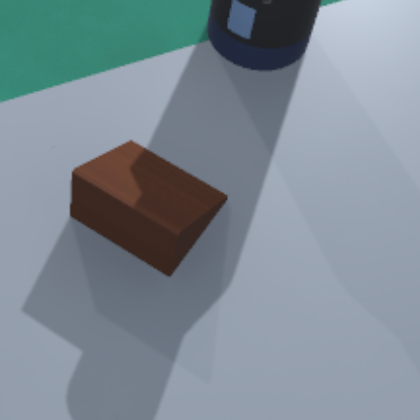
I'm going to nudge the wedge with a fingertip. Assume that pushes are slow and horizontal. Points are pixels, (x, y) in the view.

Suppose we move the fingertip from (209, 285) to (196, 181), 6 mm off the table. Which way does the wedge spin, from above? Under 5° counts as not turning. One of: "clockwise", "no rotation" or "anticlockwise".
anticlockwise
